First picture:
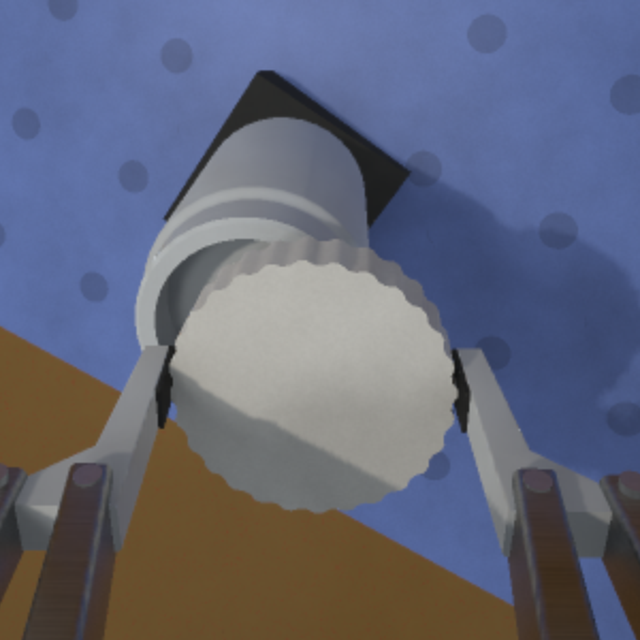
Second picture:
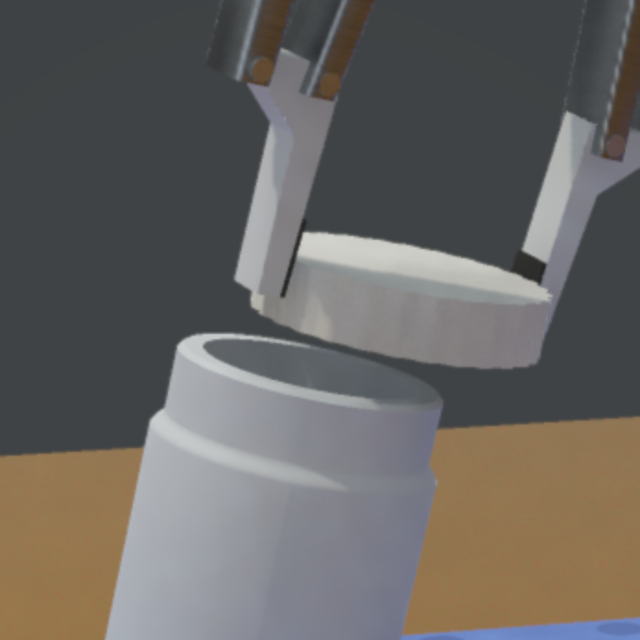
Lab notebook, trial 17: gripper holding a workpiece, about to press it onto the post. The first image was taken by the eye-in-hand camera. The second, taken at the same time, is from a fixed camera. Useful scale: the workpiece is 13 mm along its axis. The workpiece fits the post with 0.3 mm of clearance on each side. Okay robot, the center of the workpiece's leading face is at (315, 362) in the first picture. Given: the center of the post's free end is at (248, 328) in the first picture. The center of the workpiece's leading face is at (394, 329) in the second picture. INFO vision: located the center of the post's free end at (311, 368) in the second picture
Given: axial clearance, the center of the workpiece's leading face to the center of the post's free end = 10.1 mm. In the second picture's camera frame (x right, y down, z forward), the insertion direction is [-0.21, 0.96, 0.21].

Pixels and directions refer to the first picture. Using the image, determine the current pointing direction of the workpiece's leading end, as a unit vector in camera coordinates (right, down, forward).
[0.08, -0.31, 0.95]
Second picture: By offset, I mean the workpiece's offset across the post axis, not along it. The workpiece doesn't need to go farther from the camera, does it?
No, it doesn't.
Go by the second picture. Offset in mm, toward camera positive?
-7.1 mm
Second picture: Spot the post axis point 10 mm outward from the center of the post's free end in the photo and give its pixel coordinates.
(322, 319)
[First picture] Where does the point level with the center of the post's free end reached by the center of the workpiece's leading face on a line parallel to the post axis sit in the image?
(316, 339)
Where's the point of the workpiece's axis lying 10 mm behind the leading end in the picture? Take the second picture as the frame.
(404, 280)
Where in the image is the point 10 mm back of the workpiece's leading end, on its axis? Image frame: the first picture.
(311, 387)
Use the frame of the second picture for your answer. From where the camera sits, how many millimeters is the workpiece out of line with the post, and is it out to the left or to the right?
14.4 mm, to the right
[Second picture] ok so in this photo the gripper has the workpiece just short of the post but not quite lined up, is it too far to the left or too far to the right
too far to the right
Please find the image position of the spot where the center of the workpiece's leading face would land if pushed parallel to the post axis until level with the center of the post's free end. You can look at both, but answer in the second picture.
(383, 377)
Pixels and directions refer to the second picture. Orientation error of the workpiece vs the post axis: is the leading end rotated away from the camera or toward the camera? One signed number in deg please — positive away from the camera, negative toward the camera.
+1
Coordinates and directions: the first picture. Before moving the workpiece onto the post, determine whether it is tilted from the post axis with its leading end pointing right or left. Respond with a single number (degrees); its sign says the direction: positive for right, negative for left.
+2
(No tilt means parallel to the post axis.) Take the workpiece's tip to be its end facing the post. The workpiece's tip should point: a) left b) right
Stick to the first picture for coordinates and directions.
a
